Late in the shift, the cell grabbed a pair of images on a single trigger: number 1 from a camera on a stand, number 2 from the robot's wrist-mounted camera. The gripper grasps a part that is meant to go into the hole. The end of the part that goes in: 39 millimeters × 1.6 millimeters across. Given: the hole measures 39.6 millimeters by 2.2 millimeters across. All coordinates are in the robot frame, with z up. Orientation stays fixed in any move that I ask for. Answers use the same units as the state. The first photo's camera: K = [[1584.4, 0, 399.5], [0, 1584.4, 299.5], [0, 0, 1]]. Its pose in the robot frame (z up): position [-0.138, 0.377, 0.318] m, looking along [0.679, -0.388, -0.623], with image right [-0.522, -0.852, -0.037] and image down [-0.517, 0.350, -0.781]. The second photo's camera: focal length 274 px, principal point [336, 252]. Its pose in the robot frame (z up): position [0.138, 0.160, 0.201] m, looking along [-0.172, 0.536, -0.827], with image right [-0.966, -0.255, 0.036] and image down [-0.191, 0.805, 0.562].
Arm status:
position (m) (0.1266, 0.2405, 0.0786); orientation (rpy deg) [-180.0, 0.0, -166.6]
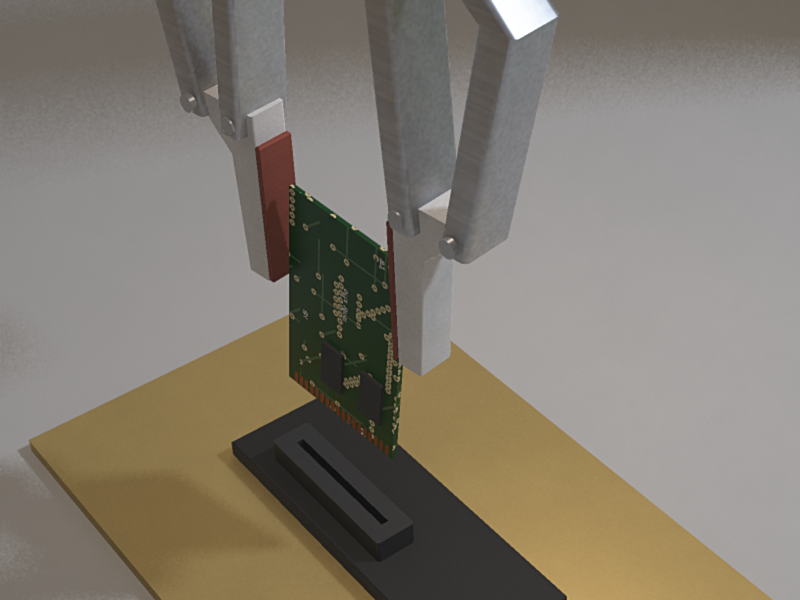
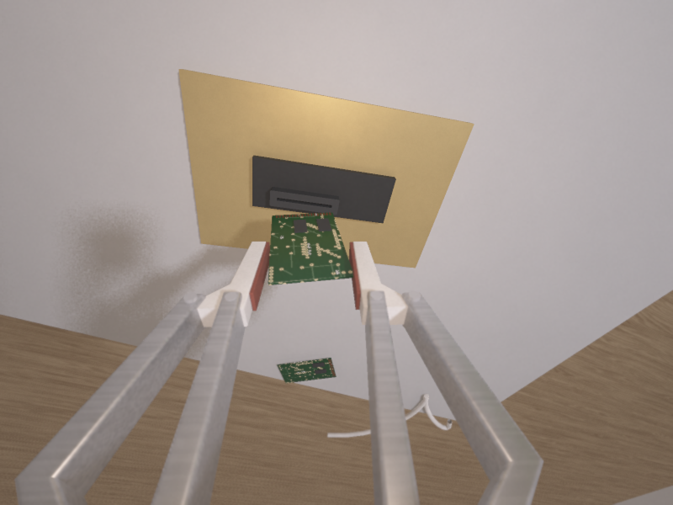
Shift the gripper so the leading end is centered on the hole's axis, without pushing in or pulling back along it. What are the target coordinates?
(0.1265, 0.2422, 0.0786)
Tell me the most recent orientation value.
[-180.0, 0.0, -166.6]
